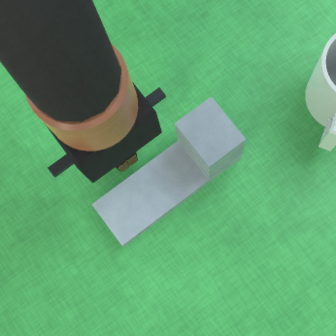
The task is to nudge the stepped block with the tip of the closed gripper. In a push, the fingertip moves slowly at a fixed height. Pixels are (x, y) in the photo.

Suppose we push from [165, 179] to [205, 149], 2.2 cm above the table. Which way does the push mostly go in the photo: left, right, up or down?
right

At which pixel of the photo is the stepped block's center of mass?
[189, 160]

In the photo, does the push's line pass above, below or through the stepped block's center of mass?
Through it

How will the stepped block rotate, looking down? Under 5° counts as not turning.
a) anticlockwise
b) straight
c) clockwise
b
